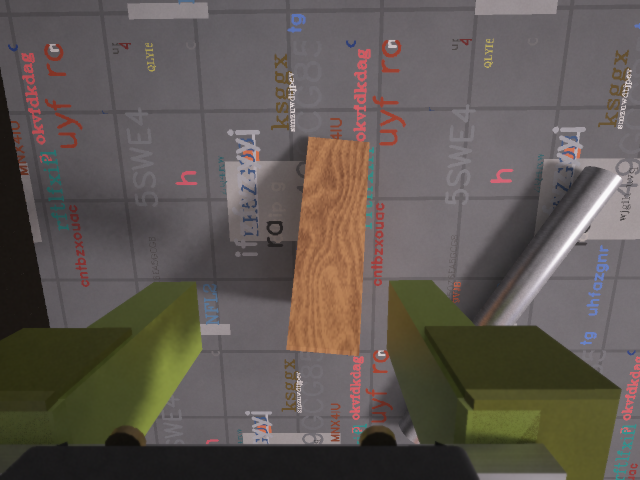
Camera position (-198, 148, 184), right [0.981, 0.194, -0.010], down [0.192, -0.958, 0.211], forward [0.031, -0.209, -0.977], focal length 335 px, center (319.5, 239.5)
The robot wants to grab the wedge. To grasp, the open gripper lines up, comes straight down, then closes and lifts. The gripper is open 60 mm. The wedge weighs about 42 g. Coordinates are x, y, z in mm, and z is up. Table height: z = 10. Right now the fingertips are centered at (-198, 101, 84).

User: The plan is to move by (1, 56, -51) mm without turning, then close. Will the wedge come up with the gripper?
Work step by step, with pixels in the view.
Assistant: Open fingertips: (260, 149) and (397, 147)
Their height above the table: 23 mm
Way in: clear.
Between the pads: nothing. They close 10 mm short of it.
Answer: No

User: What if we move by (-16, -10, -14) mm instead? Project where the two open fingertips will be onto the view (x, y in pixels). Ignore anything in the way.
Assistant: (169, 316) and (331, 315)
